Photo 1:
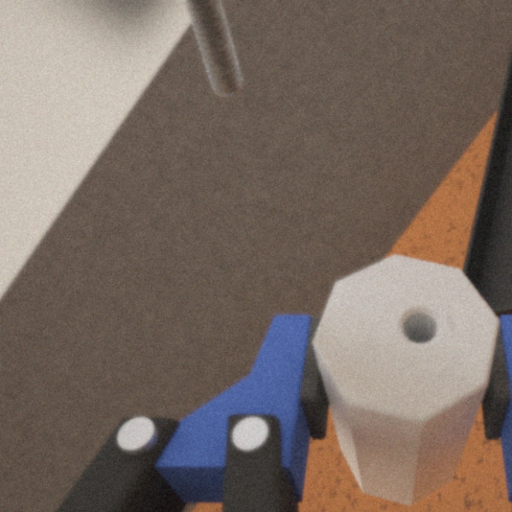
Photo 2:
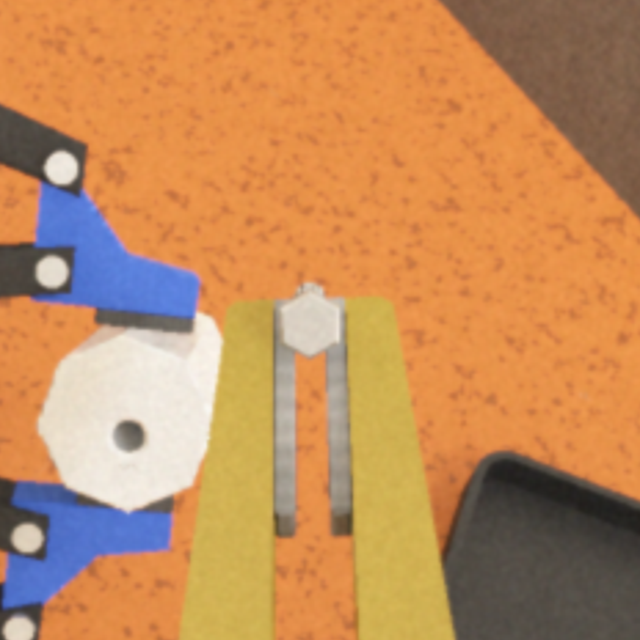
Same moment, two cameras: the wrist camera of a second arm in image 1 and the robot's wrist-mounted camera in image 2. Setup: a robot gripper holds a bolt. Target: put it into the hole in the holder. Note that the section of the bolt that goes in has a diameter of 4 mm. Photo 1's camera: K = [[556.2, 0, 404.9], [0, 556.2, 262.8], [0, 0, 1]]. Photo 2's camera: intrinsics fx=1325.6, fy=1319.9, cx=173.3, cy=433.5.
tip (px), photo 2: [309, 298]
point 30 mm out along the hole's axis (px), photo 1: [433, 177]
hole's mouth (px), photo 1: [420, 325]
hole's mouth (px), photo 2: [128, 437]
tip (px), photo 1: [228, 87]
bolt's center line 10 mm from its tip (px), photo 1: [207, 16]
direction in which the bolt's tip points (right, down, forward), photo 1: [-0.02, 0.56, 0.83]
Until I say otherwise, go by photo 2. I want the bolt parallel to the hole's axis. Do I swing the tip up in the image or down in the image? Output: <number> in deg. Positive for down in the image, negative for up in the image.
0
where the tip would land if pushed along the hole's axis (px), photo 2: [308, 282]
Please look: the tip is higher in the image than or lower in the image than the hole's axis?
higher
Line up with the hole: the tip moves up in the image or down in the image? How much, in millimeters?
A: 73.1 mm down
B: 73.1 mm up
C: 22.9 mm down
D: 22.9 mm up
C
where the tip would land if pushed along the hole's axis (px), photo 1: [261, 198]
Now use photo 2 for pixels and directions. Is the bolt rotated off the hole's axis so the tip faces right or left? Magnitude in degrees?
0 degrees
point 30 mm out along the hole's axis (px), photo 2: [96, 487]
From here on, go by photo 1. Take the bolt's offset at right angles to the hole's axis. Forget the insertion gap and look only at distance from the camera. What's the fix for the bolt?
Move it toward the camera.
